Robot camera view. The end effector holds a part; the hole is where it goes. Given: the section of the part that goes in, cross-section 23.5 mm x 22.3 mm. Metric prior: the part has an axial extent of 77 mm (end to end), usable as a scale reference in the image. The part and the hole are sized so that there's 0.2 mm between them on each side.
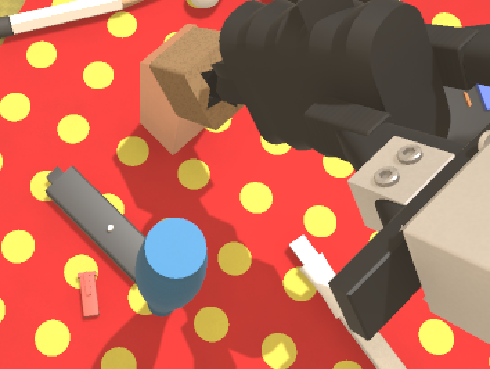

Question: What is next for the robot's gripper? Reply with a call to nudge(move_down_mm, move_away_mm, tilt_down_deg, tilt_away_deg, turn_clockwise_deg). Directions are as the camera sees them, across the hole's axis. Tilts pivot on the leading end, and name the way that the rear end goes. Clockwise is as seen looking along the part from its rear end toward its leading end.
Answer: nudge(4.2, 6.2, 5, -2, 0)
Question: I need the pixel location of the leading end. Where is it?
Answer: (227, 71)
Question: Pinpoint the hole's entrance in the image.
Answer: (224, 82)
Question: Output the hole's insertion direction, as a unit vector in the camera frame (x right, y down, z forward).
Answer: [-0.51, -0.29, 0.81]
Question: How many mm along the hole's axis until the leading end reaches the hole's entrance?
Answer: 8 mm
